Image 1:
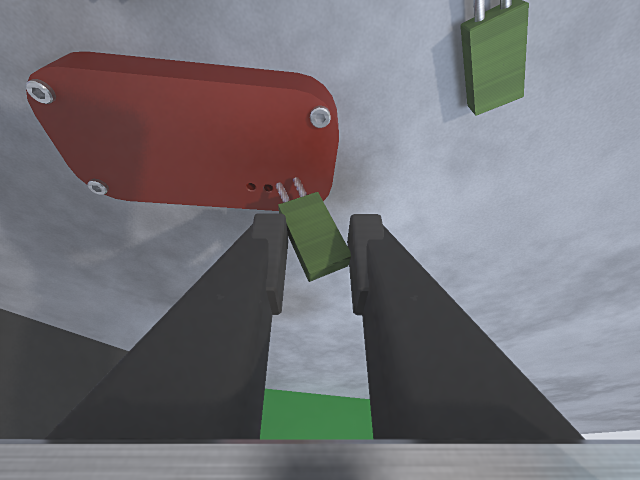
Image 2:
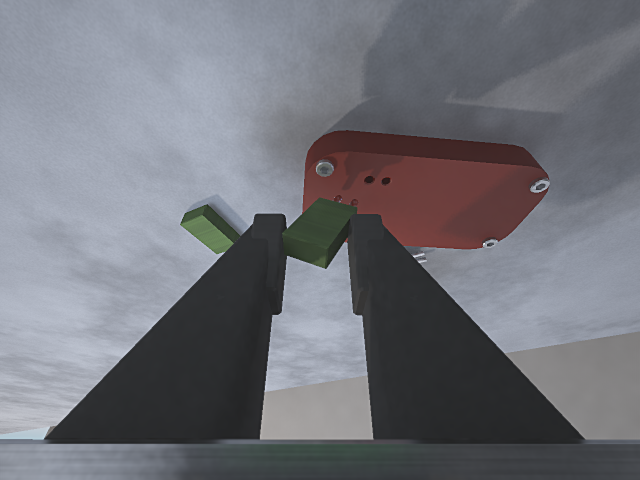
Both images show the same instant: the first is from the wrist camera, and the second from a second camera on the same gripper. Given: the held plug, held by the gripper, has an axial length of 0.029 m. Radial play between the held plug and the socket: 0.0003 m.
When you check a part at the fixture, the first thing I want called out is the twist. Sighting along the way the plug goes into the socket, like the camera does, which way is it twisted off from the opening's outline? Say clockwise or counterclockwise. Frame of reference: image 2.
counterclockwise

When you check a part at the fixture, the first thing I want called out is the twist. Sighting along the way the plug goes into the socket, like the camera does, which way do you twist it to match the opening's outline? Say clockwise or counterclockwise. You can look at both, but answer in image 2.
clockwise

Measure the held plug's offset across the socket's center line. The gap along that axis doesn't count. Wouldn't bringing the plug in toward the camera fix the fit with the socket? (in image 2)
Yes

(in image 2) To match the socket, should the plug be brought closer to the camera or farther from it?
Closer

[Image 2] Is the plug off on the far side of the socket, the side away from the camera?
Yes

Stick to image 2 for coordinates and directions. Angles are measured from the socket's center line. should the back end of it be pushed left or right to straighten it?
right

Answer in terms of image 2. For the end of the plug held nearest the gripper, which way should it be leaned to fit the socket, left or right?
right

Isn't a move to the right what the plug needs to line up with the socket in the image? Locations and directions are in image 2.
Yes

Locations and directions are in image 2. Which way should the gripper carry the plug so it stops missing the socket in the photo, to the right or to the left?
It should carry it to the right.

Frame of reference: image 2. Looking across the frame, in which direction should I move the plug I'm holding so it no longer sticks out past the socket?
To the right.

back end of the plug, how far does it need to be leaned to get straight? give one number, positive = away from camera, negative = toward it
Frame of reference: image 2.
+21°
